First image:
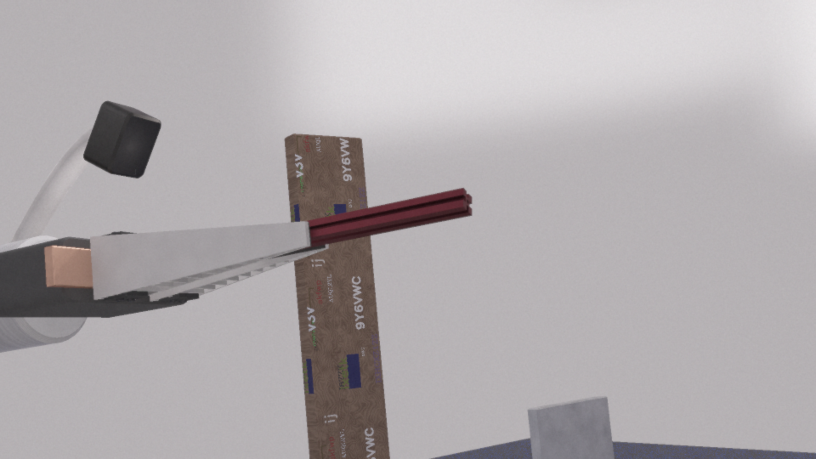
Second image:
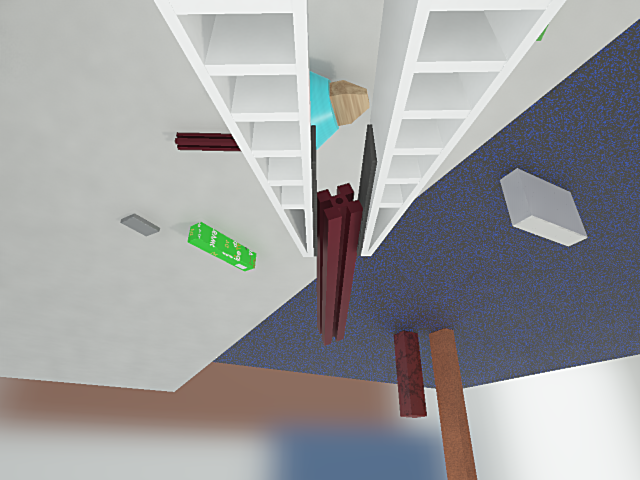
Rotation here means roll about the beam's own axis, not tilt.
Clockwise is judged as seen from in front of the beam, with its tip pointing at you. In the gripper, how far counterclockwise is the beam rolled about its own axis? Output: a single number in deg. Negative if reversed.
-19
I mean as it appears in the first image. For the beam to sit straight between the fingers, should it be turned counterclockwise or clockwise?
Counterclockwise
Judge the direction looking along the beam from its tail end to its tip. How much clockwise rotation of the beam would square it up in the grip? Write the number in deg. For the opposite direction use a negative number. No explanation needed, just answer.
19
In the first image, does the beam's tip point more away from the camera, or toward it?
Toward
